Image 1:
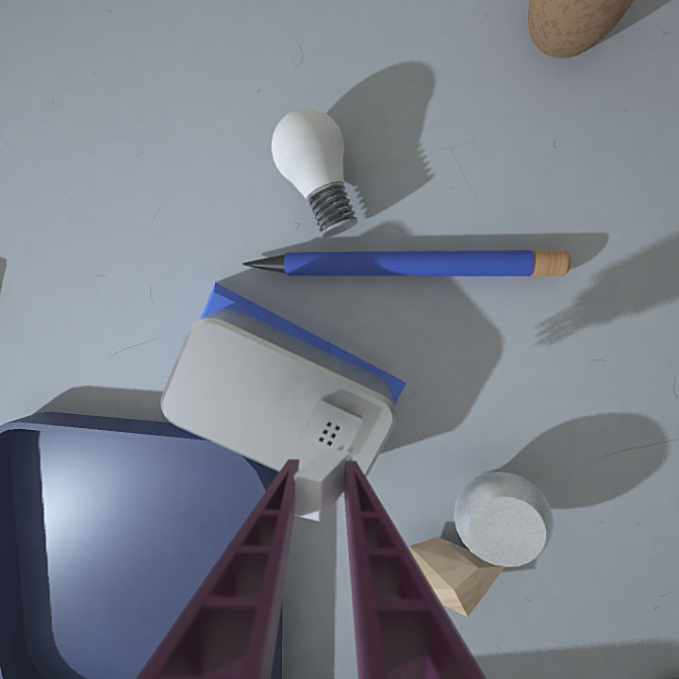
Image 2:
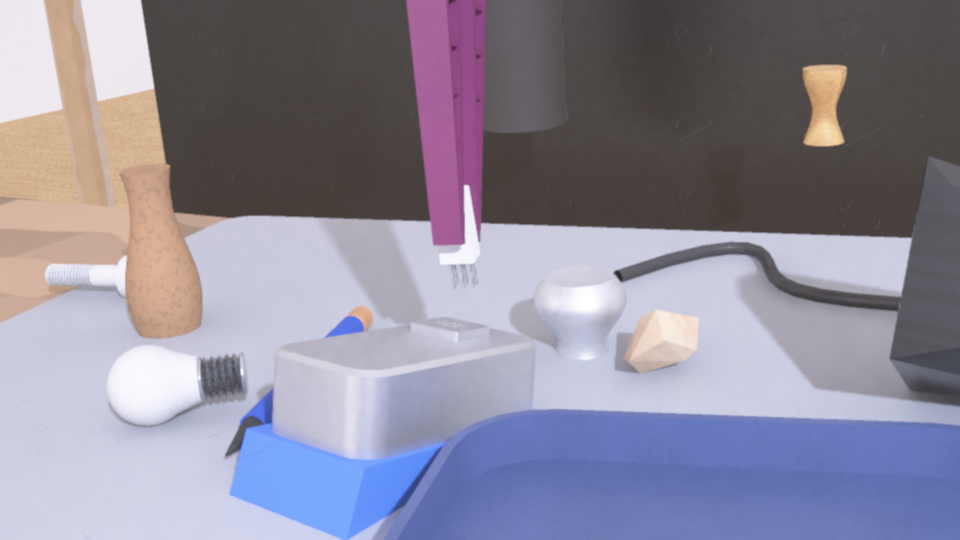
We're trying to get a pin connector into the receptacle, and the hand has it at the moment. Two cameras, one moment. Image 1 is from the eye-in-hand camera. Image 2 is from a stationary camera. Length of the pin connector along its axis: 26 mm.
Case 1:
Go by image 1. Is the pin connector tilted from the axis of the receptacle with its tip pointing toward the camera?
no
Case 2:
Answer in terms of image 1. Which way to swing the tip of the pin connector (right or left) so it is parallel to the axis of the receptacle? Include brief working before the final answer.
Tip at (346, 457)
20 mm back along its center line: (317, 486)
If it were straight, that would be at (345, 501)
The difference has a component of 28.4 px left
At about 4.67 px/mm, that's 28.4 / 4.67 = 6.1 mm
Its tail end leans asin(6.1 / 20) = 18° that way, so its tip points right
=> left
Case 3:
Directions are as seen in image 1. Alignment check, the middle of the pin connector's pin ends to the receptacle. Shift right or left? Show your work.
Tip at (346, 457), receptacle at (329, 434)
Gap along the axis ≈ 9.2 mm
Pushed straight in, it lands at (346, 441)
Its miss has a component of 17.5 px right
Scale that way ≈ 3.58 px/mm
Offset = 17.5 / 3.58 = 4.9 mm
=> left
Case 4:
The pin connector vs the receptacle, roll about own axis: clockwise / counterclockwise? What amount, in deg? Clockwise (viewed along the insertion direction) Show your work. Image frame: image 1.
Across its tip, its midline runs from (340, 456) to (352, 458)
Matched to the receptacle, that would run from (340, 453) to (351, 460)
So it's rolled about 23° counterclockwise
=> counterclockwise, 23 degrees
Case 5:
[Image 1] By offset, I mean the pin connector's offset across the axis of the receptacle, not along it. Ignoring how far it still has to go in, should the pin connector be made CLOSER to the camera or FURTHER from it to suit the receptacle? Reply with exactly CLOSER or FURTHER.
CLOSER
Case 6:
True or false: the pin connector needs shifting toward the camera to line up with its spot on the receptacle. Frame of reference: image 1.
True
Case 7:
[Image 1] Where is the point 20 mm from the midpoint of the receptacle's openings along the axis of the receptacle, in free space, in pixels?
(325, 470)
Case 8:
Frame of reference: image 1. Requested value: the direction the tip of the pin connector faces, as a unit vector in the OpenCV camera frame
[0.32, -0.06, 0.95]
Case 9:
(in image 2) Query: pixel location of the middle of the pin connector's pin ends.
(465, 286)
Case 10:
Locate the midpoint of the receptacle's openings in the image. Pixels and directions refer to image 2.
(450, 324)
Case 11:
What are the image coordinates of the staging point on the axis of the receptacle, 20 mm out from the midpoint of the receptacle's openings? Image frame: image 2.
(454, 245)
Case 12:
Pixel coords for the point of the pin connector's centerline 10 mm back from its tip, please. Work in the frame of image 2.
(459, 250)
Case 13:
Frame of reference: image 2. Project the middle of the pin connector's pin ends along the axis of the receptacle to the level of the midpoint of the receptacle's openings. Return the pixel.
(463, 321)
